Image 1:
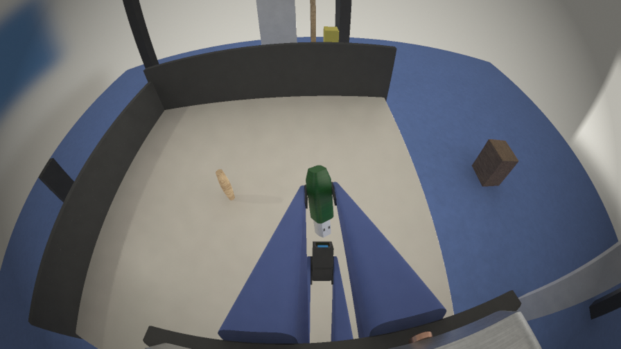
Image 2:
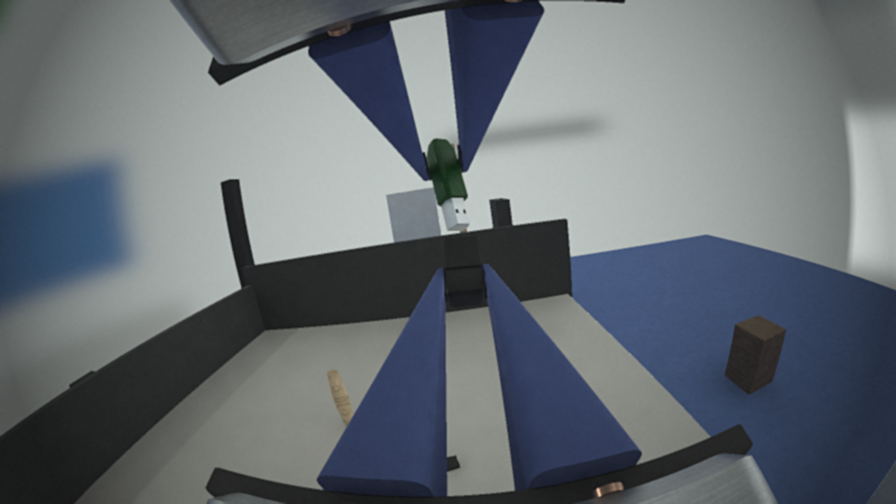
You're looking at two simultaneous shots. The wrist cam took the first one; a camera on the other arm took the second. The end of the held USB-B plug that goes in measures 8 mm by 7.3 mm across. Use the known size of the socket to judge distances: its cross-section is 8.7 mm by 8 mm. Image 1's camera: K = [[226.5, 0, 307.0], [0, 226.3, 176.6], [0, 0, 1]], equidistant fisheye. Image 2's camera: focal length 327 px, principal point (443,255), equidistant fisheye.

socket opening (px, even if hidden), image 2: (461,246)
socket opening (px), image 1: (322,245)
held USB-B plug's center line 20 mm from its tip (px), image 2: (448,185)
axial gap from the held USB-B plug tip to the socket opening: 8.5 mm
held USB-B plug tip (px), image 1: (323,233)
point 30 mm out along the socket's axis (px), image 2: (455,192)
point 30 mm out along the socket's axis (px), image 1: (324,197)
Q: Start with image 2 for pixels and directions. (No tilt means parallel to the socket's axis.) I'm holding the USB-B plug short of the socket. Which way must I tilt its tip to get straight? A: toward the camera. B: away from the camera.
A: A
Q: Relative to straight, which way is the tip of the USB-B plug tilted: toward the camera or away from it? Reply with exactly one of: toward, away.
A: away
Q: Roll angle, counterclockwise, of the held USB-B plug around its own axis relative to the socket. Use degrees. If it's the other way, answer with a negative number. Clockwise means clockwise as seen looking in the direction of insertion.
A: +30
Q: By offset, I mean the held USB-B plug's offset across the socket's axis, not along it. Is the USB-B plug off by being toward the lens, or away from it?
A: Toward the lens, 1.1 mm.
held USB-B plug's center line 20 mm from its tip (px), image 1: (320,205)
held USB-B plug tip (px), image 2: (459,227)
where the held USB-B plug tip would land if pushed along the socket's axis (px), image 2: (461,244)
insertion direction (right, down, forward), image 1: [-0.02, 0.99, 0.11]
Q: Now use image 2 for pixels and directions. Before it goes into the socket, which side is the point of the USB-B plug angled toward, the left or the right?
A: It's angled toward the right.
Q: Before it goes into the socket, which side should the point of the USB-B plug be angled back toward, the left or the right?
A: It should be angled back toward the left.
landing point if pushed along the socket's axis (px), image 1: (323,245)
